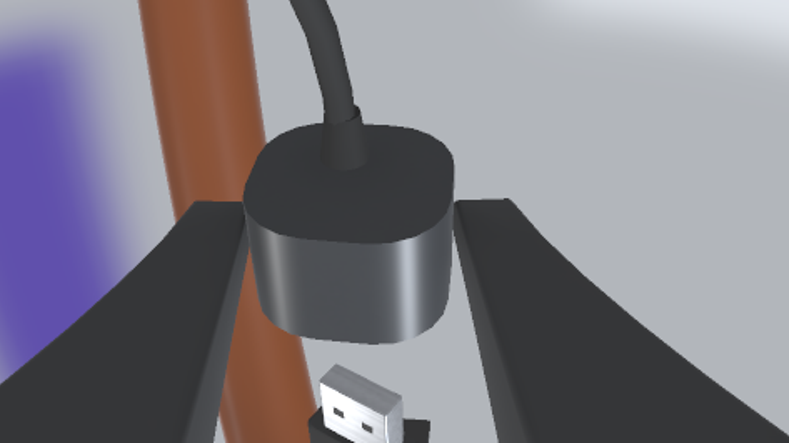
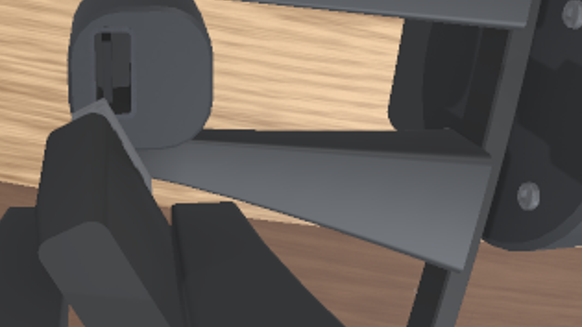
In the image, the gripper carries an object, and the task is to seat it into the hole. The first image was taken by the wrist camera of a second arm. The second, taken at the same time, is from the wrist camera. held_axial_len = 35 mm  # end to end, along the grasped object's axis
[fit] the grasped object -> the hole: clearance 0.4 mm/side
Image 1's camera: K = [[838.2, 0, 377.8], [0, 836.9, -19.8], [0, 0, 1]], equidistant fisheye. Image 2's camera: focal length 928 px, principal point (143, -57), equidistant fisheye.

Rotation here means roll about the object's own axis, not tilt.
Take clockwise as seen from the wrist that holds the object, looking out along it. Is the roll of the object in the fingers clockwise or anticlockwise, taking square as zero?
anticlockwise
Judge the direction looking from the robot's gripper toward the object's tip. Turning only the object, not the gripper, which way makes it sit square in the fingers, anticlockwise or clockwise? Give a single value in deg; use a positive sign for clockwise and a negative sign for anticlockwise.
26.8
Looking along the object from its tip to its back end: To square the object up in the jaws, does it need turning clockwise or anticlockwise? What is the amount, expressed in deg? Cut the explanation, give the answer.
anticlockwise, 26.8 degrees
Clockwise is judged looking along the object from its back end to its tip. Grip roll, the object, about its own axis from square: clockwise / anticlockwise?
anticlockwise
